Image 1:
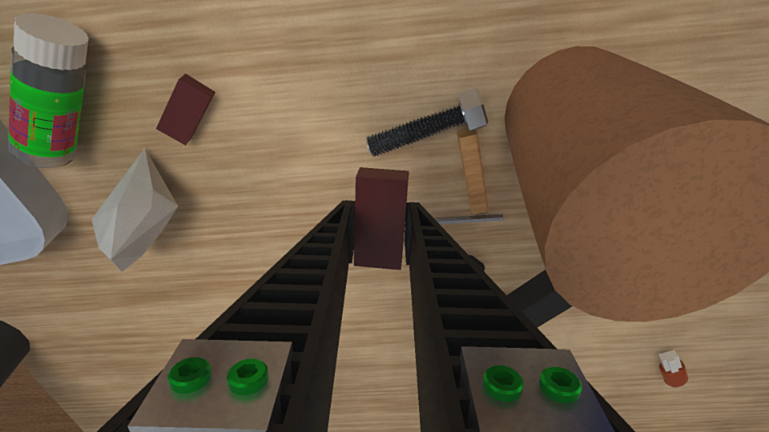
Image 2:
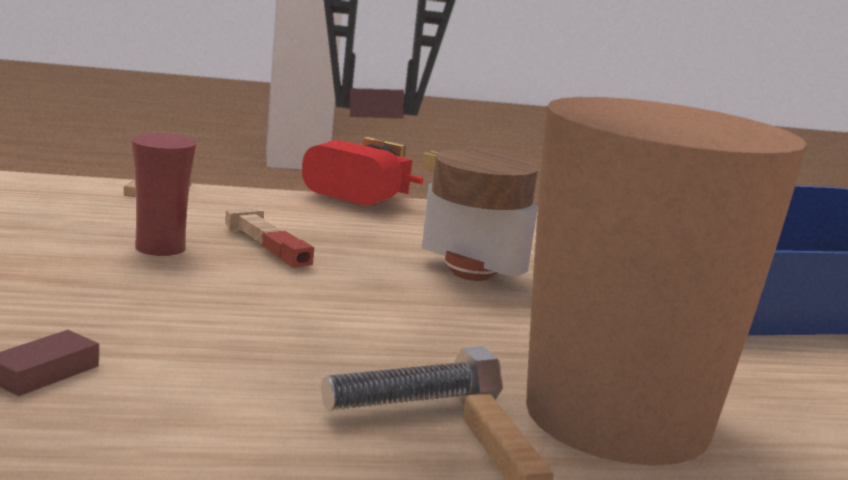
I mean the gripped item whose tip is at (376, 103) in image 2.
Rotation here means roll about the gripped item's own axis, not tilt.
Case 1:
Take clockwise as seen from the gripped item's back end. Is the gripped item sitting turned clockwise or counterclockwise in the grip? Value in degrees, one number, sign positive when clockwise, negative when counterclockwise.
+5

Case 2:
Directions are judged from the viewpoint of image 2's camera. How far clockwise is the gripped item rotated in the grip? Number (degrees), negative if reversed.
-5

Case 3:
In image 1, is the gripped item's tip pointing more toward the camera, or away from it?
away
